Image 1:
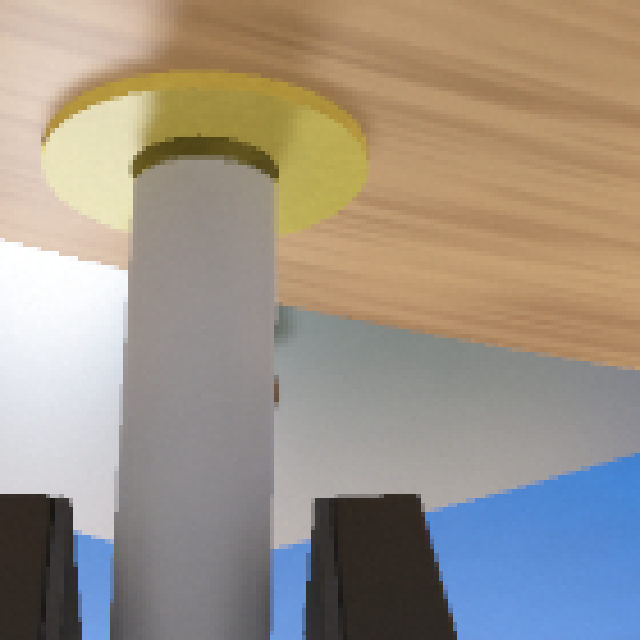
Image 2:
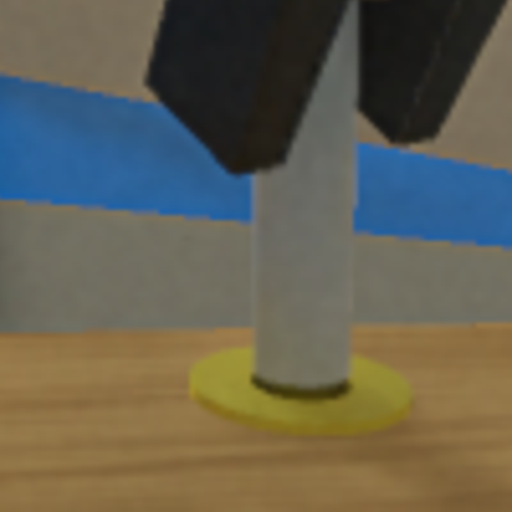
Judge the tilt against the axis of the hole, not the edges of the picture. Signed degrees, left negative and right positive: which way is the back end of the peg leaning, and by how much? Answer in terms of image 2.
-3°

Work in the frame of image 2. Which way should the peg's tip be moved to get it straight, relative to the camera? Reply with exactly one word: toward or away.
away
